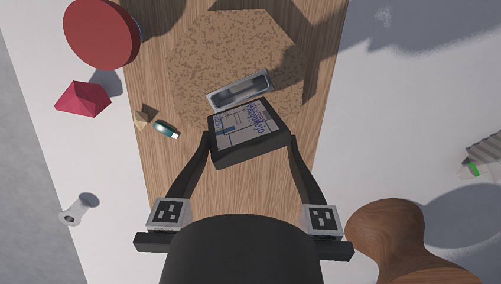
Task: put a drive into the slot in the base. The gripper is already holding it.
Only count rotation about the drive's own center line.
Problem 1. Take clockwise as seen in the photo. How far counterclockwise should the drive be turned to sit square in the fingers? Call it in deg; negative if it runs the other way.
-19
